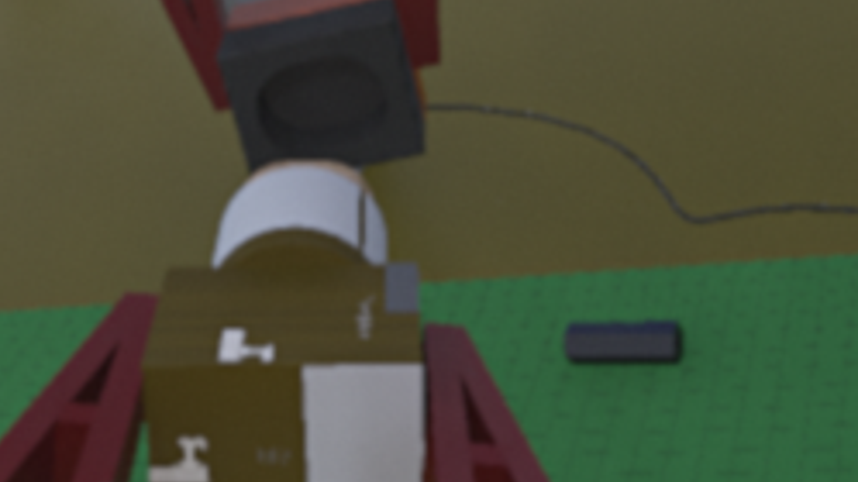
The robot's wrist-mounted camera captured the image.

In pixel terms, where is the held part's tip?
[306, 205]
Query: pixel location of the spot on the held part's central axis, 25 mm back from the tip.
[297, 299]
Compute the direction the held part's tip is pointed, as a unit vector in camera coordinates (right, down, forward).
[0.03, -0.36, 0.93]
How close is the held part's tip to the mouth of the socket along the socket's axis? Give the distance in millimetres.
24.6 mm
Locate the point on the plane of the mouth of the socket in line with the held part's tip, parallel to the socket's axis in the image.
[317, 132]
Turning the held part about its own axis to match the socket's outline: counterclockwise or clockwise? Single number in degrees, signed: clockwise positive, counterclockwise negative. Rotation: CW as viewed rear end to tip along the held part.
-12
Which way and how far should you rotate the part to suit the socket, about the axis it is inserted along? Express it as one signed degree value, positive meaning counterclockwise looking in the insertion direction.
+12°
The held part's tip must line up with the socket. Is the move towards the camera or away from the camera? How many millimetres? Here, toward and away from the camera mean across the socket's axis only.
3.7 mm towards
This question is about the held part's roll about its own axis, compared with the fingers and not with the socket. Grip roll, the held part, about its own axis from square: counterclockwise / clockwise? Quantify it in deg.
7° counterclockwise
